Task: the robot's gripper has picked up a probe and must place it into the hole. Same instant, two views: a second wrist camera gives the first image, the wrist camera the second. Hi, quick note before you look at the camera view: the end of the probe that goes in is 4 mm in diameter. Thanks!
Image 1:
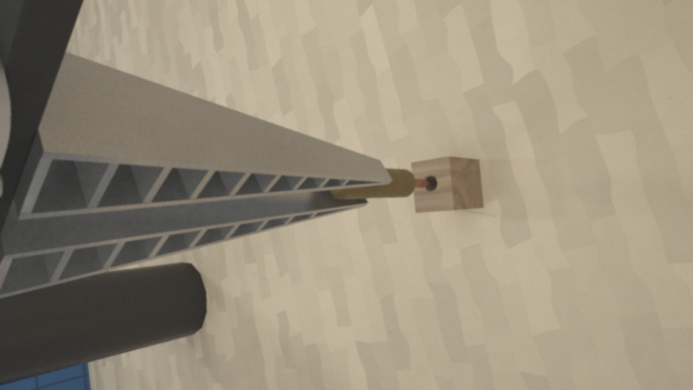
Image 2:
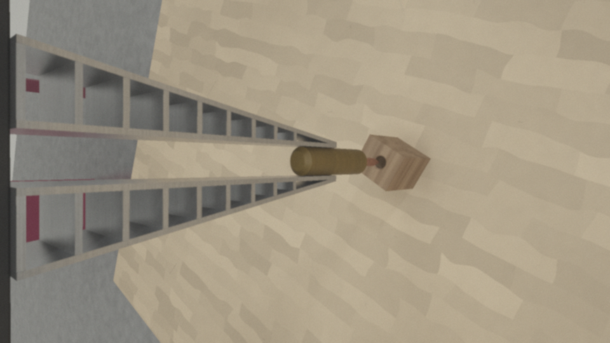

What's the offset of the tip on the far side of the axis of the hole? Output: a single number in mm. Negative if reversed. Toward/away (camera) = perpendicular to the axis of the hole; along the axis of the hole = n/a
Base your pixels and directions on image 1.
0
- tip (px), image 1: (429, 183)
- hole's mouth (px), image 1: (430, 183)
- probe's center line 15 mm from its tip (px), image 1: (410, 183)
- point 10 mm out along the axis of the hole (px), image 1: (418, 183)
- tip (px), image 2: (379, 162)
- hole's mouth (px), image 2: (379, 162)
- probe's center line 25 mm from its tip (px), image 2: (350, 161)
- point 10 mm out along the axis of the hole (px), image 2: (369, 162)
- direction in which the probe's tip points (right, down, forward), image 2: [0.66, -0.01, 0.75]
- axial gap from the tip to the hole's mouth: 1 mm
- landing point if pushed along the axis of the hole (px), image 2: (379, 162)
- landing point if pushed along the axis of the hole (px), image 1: (430, 183)
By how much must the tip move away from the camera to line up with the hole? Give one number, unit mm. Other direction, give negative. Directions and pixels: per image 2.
0
